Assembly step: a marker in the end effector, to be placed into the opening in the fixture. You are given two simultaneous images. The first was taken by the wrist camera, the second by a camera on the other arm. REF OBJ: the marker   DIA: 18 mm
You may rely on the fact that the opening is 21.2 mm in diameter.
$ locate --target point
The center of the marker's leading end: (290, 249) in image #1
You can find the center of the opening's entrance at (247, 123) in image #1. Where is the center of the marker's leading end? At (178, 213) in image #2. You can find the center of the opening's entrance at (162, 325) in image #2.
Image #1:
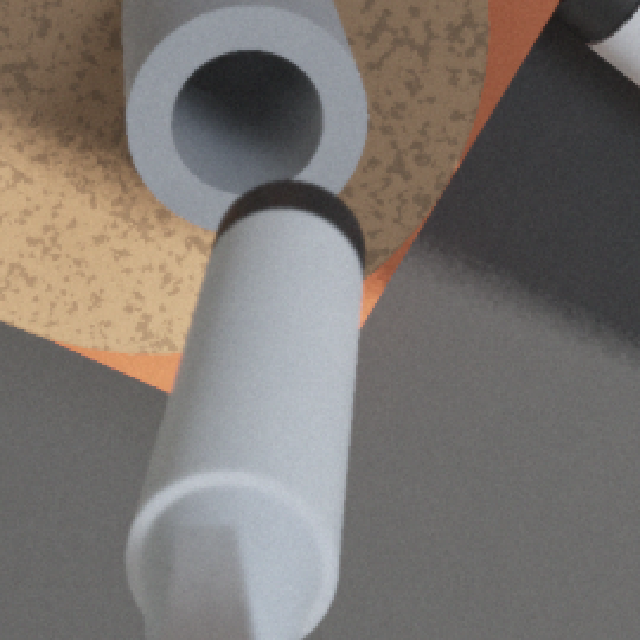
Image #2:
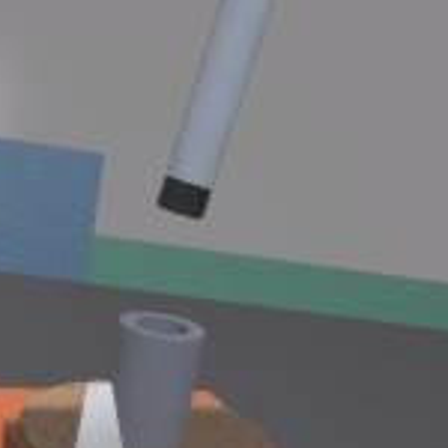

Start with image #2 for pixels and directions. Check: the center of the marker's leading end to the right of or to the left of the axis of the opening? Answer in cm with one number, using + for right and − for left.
-0.13
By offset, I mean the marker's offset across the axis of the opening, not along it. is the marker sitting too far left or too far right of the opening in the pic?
too far left
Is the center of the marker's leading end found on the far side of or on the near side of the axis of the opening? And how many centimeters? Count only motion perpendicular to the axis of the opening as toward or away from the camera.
Near side, 0.17 cm
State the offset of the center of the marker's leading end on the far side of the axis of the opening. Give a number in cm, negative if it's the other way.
-0.17
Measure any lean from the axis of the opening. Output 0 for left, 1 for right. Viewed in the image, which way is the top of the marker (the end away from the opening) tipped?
1
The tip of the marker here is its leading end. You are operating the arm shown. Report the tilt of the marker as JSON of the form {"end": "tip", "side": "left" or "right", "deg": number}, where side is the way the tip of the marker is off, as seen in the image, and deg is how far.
{"end": "tip", "side": "left", "deg": 8}
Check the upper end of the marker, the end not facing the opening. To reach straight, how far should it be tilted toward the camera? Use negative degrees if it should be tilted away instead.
5°
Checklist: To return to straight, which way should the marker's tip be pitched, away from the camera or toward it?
The tip should be pitched 5° away from the camera.
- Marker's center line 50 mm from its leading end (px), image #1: (257, 426)
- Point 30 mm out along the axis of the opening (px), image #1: (263, 205)
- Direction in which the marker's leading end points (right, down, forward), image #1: [0.10, -0.40, 0.91]
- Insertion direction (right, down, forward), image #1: [-0.05, -0.45, 0.89]
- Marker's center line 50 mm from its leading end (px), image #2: (223, 75)
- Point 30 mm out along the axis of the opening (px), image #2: (175, 249)
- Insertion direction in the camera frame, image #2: [-0.15, 0.94, 0.32]
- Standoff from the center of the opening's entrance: 4.38 cm
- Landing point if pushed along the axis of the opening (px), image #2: (158, 326)
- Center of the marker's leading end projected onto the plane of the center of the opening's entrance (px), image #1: (262, 123)
